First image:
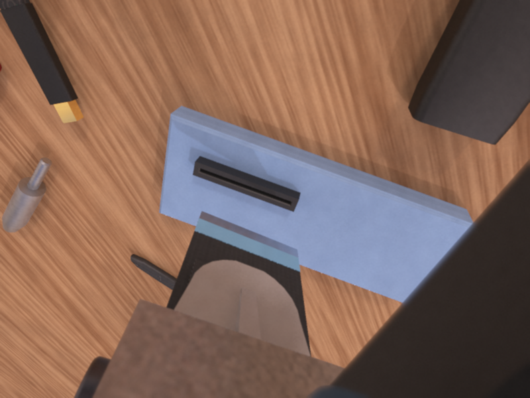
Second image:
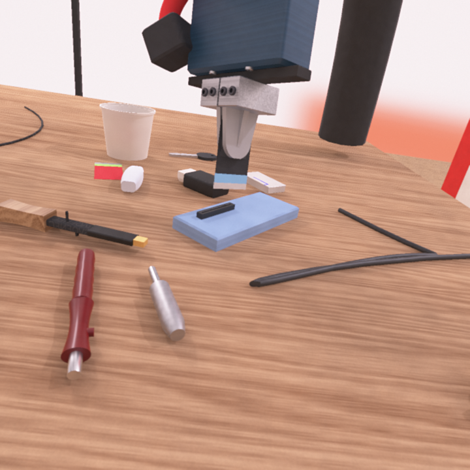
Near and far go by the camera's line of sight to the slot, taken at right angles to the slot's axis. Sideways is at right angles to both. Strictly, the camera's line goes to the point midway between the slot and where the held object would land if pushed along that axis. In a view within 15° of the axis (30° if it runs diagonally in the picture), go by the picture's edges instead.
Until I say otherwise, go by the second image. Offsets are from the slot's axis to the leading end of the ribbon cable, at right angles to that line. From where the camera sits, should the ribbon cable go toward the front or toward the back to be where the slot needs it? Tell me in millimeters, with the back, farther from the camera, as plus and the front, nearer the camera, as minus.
-3 mm
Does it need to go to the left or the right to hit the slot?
left
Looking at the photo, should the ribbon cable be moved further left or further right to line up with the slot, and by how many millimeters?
Further left, 7 mm
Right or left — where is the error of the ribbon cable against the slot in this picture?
Right
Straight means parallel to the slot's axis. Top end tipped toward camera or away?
away
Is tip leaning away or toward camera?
toward
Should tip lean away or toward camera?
away
